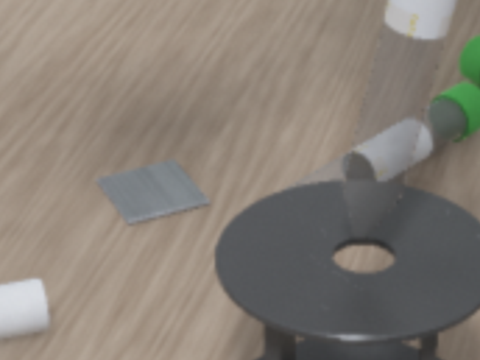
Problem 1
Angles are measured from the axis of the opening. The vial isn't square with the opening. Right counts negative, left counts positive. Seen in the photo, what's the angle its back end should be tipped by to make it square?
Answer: 11°
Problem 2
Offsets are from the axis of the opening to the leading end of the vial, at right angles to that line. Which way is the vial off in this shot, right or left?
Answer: It's off to the left.
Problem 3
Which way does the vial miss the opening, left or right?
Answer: left
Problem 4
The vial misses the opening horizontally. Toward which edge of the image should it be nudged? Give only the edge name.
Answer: right
